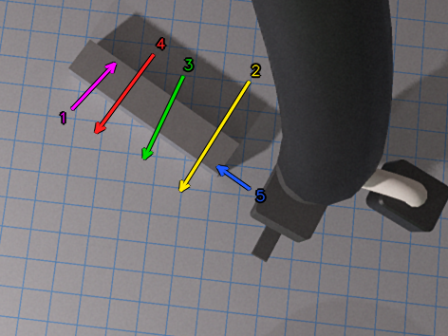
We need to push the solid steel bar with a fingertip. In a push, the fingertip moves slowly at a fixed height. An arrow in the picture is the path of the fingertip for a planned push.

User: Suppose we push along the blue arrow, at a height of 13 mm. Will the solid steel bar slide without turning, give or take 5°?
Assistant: Yes.
